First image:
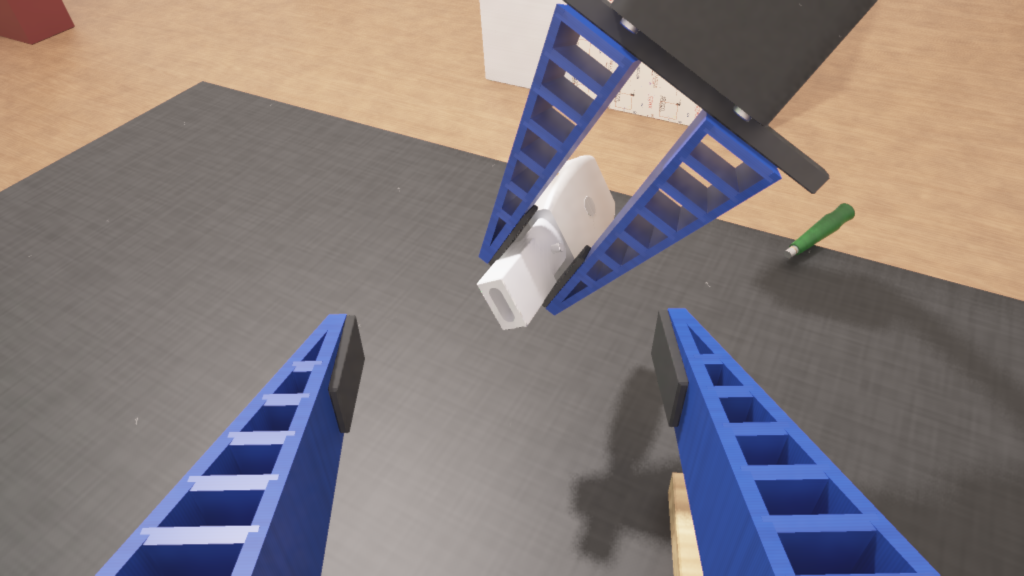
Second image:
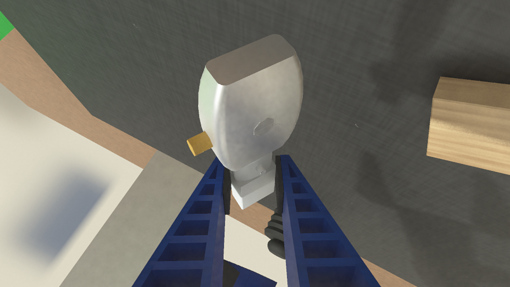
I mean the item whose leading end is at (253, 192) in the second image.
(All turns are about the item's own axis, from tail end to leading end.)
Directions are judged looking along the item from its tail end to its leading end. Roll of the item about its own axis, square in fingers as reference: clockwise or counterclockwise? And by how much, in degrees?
30.8 degrees counterclockwise

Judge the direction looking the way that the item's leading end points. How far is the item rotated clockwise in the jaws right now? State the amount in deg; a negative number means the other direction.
-30.8

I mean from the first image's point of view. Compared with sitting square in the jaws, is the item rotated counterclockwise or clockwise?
clockwise

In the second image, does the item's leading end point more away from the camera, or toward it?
away
